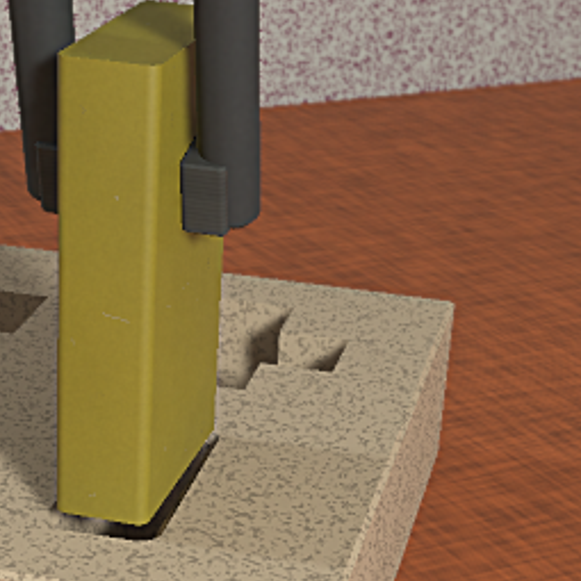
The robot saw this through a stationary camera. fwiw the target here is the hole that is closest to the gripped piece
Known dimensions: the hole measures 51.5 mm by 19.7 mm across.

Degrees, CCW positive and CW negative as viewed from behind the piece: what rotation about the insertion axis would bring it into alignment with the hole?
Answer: 2°
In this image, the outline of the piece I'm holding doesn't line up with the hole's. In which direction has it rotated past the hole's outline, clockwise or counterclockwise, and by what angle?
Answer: Clockwise, 2°.
